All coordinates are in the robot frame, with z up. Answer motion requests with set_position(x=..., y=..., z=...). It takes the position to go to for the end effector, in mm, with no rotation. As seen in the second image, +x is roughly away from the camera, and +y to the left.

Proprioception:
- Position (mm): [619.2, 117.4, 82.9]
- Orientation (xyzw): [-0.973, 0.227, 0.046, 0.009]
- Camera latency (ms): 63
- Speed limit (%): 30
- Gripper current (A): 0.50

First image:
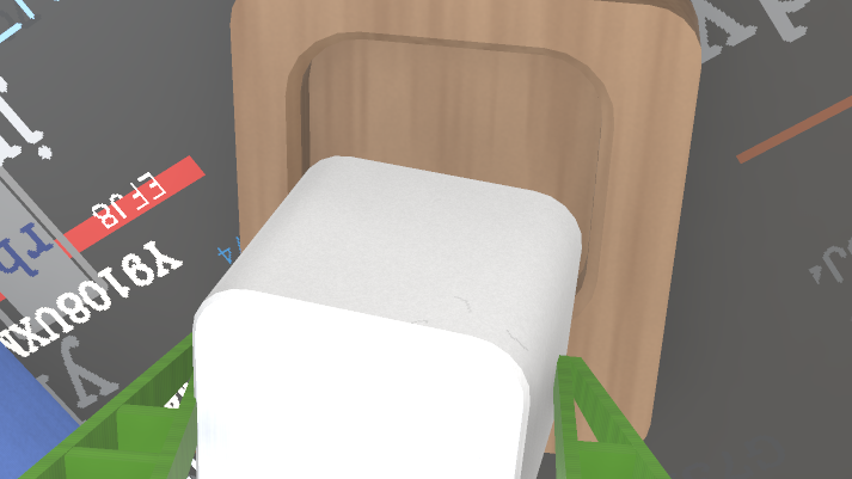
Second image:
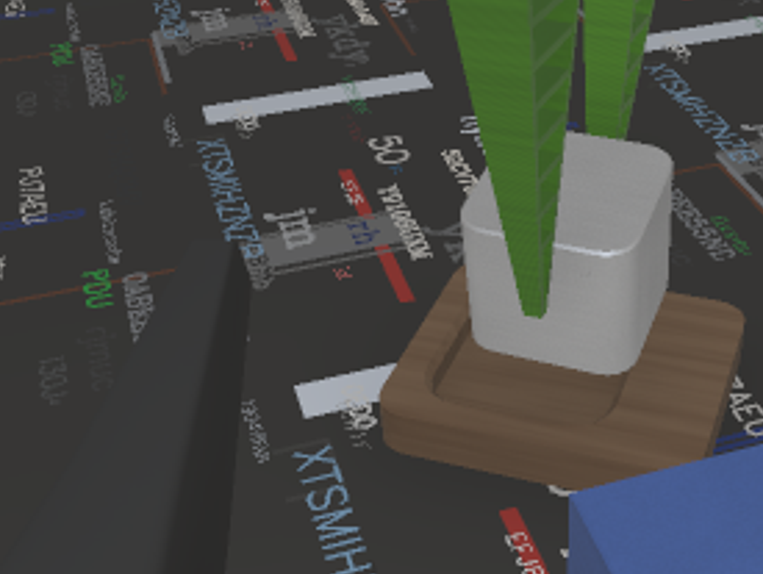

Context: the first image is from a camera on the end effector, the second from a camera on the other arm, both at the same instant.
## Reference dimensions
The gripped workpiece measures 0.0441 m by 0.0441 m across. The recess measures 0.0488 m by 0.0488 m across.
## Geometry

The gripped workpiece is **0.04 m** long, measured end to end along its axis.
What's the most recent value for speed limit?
30%
